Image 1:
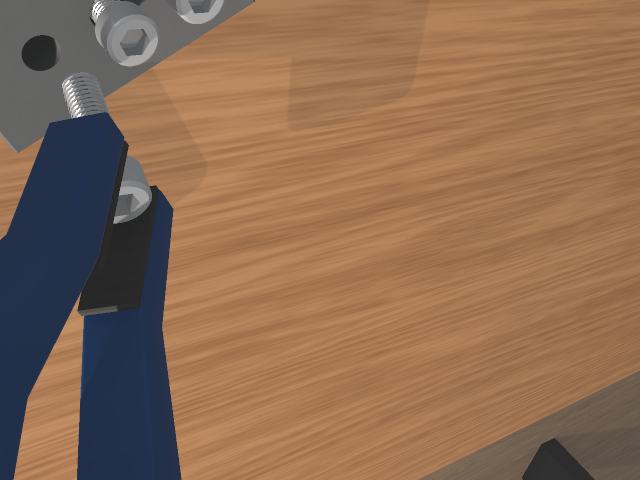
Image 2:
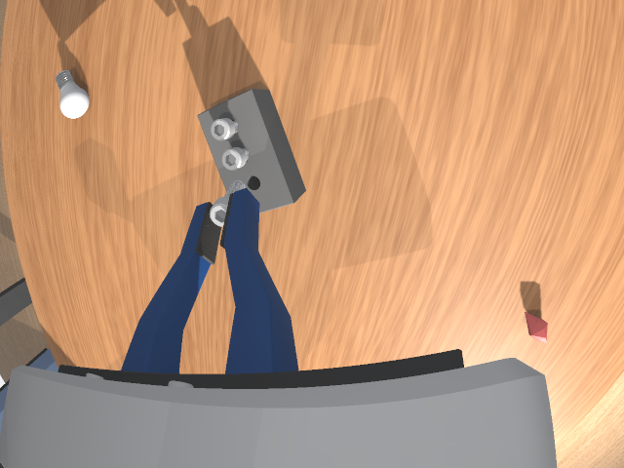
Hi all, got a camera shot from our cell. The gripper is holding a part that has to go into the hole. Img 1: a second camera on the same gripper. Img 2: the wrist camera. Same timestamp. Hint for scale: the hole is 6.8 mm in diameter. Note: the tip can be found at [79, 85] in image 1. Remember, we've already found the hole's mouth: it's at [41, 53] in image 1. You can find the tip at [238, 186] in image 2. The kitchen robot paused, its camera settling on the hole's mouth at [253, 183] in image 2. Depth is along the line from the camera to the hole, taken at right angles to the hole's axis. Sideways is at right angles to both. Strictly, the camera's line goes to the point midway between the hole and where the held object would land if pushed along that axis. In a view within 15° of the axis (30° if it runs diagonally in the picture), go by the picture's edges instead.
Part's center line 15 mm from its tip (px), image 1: [102, 150]
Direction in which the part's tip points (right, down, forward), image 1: [-0.39, -0.77, 0.50]
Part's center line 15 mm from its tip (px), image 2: [229, 202]
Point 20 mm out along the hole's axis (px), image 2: [233, 195]
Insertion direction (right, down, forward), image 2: [0.24, -0.38, 0.90]
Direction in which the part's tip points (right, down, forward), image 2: [0.04, -0.52, 0.86]
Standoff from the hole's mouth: 13.8 mm
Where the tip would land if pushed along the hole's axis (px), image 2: [251, 178]
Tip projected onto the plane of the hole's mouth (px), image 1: [51, 46]

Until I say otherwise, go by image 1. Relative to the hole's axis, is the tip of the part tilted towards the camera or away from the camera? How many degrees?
8° towards

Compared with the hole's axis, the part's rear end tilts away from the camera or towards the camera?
Away

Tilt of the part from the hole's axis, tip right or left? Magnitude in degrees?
12° right
